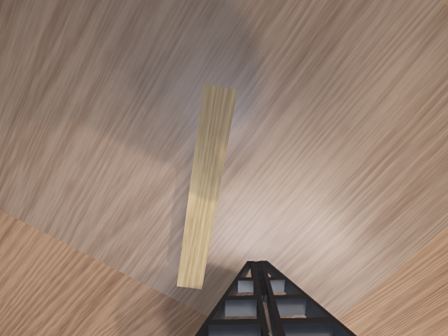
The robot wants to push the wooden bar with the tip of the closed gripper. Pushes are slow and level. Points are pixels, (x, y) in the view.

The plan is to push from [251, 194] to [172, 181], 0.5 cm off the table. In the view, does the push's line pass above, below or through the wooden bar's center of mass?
Above it

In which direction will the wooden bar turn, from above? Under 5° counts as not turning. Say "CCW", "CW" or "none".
CCW
